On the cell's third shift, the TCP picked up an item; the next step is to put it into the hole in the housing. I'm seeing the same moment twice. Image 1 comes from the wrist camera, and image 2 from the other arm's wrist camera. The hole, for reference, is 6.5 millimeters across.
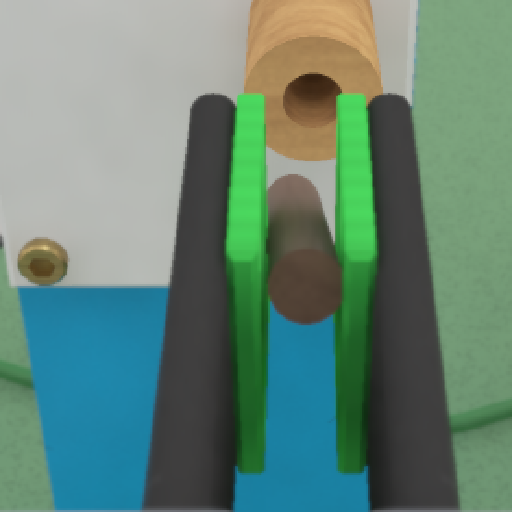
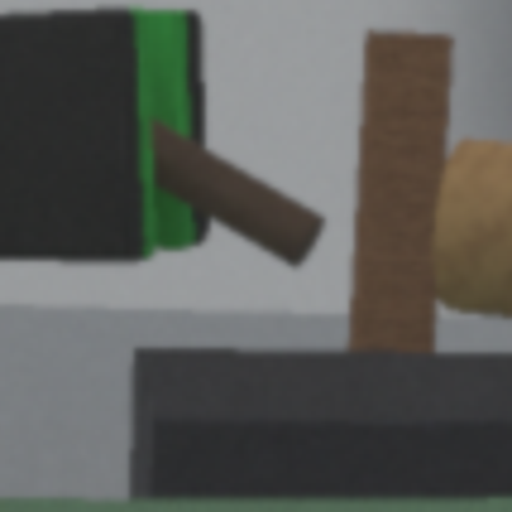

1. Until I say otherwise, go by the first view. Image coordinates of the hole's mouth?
(313, 100)
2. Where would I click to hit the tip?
(292, 201)
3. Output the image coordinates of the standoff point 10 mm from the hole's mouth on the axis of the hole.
(314, 148)
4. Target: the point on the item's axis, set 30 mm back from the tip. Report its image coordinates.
(303, 267)
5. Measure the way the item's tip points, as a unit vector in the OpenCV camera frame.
[-0.03, -0.20, 0.98]
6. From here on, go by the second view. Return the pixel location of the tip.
(309, 242)
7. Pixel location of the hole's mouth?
(459, 225)
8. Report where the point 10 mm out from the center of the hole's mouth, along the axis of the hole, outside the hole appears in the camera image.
(351, 213)
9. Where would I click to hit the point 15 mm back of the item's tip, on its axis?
(174, 163)
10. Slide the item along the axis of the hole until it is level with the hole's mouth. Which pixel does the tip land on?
(463, 259)
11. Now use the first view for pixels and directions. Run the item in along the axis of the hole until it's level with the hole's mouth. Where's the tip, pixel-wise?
(292, 127)
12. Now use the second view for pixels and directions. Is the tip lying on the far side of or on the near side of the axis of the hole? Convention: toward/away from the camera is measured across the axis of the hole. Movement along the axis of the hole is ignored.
Far side
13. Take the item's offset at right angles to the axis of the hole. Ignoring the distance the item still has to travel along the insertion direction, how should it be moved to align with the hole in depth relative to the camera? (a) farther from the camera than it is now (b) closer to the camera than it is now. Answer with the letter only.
b
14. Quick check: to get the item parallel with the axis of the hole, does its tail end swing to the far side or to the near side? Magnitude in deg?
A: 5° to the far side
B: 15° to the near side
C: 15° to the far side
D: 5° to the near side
A
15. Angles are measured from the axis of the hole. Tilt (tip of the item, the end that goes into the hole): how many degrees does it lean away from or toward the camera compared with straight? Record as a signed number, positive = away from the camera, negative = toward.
5°
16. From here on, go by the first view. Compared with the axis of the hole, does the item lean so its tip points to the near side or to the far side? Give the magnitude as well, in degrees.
Far side, 23°
